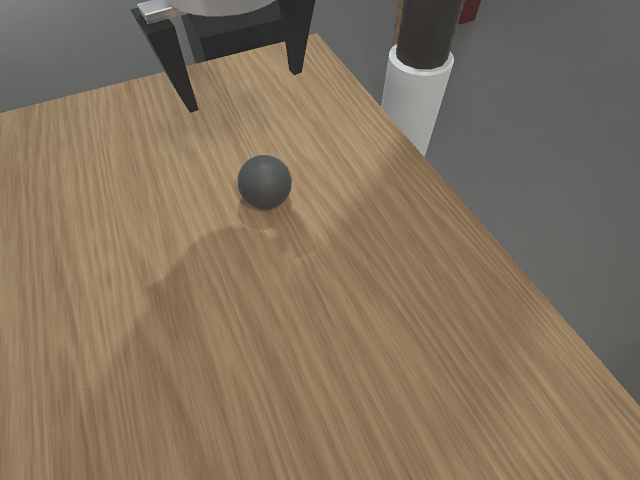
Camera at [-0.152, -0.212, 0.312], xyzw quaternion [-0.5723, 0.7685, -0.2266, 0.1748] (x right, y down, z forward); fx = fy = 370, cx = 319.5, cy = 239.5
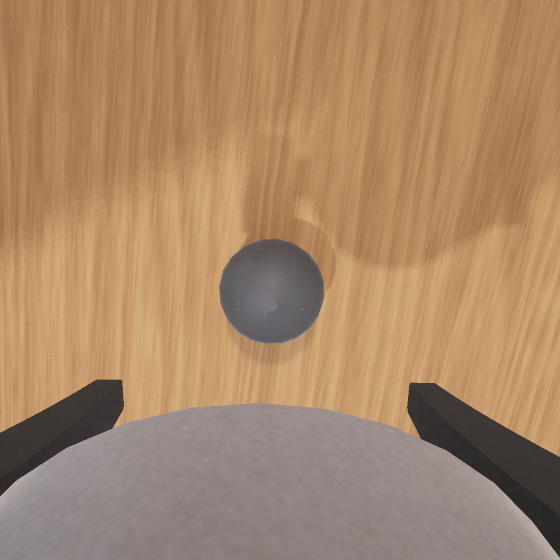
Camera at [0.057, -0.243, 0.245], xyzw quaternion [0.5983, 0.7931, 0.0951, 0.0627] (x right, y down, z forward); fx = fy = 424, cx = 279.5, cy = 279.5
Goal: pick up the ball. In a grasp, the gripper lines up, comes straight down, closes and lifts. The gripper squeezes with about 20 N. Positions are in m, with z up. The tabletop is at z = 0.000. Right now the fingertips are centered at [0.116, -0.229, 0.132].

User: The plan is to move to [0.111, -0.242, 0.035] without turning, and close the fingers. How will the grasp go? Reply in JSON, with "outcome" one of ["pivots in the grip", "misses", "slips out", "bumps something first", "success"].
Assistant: {"outcome": "success"}

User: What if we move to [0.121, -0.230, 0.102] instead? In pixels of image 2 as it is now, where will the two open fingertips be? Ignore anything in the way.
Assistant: [145, 364] and [374, 367]

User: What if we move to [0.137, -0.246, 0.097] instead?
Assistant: [99, 386] and [318, 388]
